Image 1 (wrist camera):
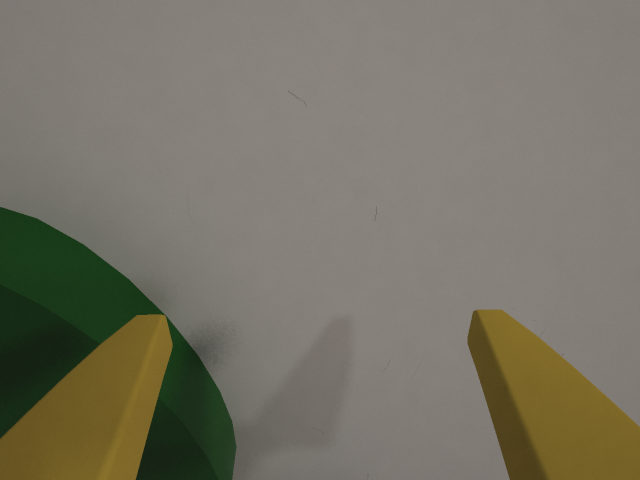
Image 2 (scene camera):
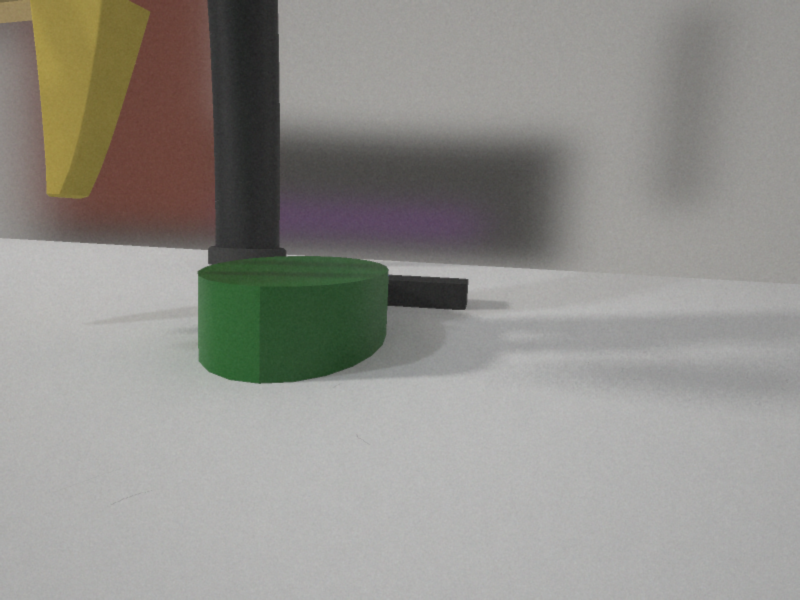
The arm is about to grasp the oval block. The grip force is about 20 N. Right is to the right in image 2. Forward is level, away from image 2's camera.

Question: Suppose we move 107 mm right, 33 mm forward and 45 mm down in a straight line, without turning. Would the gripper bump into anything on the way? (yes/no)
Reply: yes
